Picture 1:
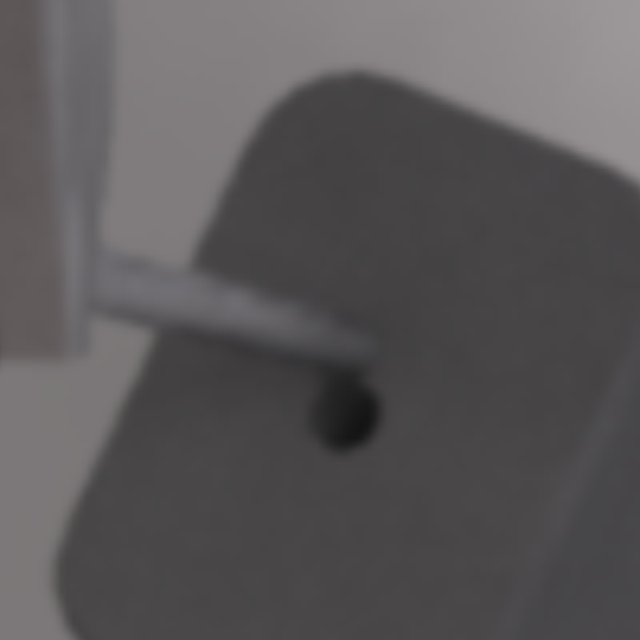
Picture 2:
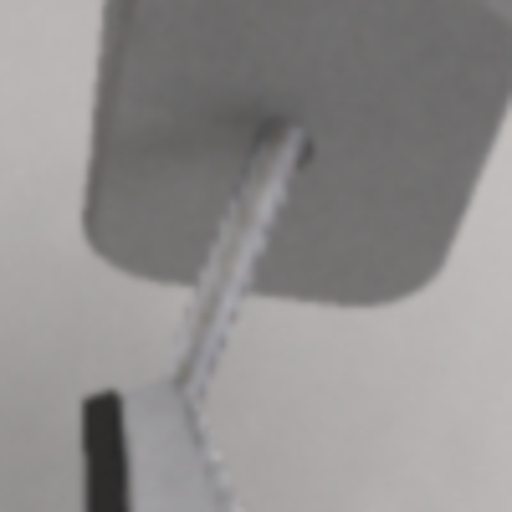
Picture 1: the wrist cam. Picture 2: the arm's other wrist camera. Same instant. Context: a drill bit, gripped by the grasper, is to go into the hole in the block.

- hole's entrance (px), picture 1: (344, 414)
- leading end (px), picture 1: (361, 350)
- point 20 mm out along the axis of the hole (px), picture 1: (200, 286)
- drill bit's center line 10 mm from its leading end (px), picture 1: (234, 317)
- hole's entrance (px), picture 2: (283, 152)
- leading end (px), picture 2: (286, 126)
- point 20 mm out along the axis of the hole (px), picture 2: (272, 395)
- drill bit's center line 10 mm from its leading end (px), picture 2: (235, 255)
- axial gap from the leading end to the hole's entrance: 0.06 cm
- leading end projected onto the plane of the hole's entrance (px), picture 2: (287, 119)
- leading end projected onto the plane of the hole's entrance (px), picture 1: (365, 354)
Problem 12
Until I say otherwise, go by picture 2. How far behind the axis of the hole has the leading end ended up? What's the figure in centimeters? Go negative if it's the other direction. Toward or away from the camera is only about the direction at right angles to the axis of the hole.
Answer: -0.35
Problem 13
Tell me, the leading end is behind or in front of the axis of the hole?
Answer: in front
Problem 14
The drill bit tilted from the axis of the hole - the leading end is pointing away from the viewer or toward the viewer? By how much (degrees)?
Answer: 13° toward
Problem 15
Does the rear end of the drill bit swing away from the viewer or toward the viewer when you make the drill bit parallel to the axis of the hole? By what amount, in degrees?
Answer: 13° toward
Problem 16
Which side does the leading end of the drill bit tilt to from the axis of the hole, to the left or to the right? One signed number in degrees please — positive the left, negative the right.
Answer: -18
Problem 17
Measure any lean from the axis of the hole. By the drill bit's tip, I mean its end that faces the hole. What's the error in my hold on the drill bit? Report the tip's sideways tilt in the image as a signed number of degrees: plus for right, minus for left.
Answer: 18°
